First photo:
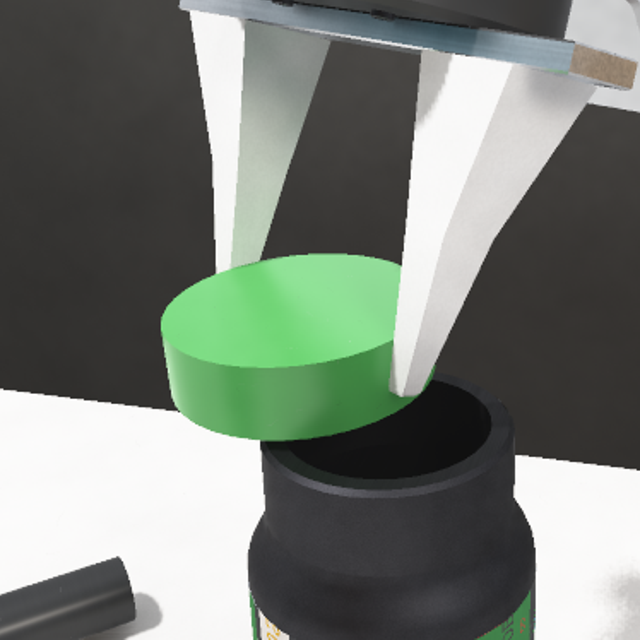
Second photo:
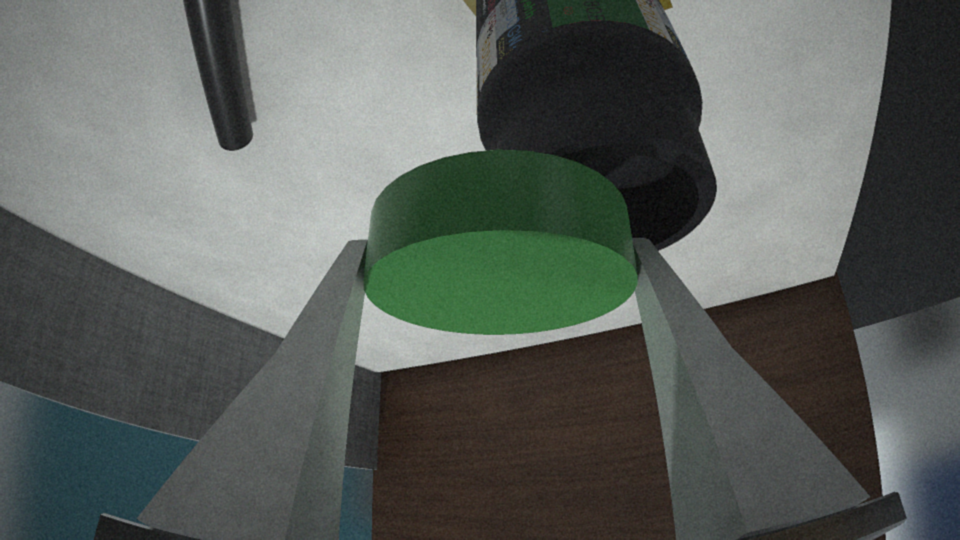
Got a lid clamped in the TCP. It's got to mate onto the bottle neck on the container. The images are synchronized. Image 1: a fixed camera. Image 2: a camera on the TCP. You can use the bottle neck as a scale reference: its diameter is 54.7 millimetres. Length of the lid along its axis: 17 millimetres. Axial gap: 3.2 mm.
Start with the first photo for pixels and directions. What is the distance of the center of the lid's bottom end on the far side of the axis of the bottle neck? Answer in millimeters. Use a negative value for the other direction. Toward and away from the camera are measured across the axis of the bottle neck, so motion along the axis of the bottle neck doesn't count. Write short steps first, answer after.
The first photo: leading end at [304, 371], bottle neck at [387, 423]
The second photo: leading end at [499, 228], bottle neck at [610, 214]
Let g be the gap along the axis, d the offset away from the first photo's camera, and s the offset to the right in the first photo
s ≈ -17.7 mm
In the first photo it looks 12.4 mm out along the axis: 0.87 g + 0.48 d + 0.02 s = 12.4
In the second photo it looks -1.3 mm out along the axis: 0.85 g - 0.45 d - 0.29 s = -1.3
Solving: g = 3.3 mm, d = 20.6 mm
=> 20.6

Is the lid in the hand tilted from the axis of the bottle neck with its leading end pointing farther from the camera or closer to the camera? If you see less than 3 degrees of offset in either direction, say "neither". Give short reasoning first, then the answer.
If it were straight, the lid would be seen about 64° from end-on
It's seen about 63° from end-on
Its back end leans 64 - 63 = 1° closer to the camera, so its leading end points farther from the camera
=> neither

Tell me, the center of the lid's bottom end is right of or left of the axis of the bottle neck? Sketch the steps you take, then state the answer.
Leading end at [304, 371], bottle neck at [387, 423]
Gap along the axis ≈ 3.2 mm
Pushed straight on, it lands at [305, 384]
Its miss has a component of 79.7 px left
Scale that way ≈ 4.51 px/mm
Offset = 79.7 / 4.51 = 17.7 mm
=> left

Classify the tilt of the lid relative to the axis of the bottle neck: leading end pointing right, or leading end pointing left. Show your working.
Leading end at [304, 371]
10 mm back along its center line: [300, 332]
If it were straight, that would be at [302, 332]
The difference has a component of 1.9 px left
At about 4.44 px/mm, that's 1.9 / 4.44 = 0.4 mm
Its back end leans asin(0.4 / 10) = 2° that way, so its leading end points right
=> right

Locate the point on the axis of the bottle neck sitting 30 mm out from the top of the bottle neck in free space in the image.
[382, 293]

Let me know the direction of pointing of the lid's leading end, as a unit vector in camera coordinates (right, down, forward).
[0.06, 0.93, 0.35]

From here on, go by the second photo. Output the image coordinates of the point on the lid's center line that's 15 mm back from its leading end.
[500, 287]

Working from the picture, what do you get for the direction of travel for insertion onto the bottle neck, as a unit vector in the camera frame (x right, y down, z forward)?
[-0.01, -0.89, 0.45]

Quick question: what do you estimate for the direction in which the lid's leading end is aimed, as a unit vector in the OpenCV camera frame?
[0.00, -0.91, 0.41]

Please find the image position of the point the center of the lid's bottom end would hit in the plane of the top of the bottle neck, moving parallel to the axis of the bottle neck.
[498, 217]
